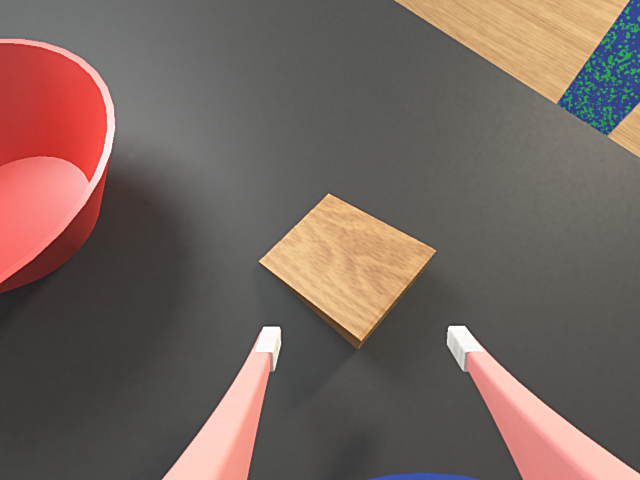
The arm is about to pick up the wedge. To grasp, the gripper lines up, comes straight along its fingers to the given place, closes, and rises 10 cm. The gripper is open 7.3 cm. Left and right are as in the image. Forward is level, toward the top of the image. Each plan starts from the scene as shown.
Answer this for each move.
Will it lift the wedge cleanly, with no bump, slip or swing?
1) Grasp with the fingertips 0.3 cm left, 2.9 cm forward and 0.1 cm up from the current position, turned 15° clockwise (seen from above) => No
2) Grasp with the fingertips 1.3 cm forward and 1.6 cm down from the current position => No
